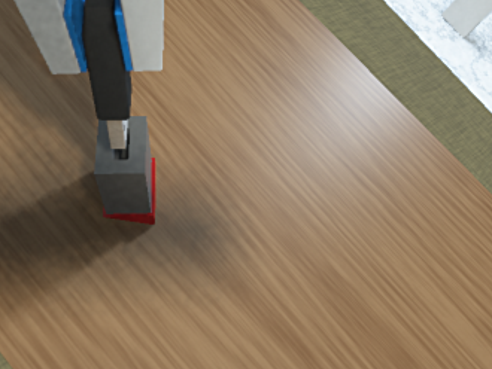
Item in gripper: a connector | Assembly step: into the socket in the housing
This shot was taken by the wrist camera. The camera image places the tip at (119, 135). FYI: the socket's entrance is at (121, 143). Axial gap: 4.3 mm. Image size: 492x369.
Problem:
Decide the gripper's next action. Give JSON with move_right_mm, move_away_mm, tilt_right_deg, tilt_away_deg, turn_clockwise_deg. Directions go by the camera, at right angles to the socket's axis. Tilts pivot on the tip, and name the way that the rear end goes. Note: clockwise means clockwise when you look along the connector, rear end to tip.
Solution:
{"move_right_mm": 0.0, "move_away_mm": 0.2, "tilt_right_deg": -3, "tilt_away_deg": -5, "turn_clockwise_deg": 0}
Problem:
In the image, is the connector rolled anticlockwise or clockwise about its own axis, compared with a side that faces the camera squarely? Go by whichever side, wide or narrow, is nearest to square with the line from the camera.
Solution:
Clockwise
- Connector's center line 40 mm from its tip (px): (101, 6)
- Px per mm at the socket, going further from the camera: 2.5
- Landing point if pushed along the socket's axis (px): (121, 144)
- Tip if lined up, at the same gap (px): (119, 134)
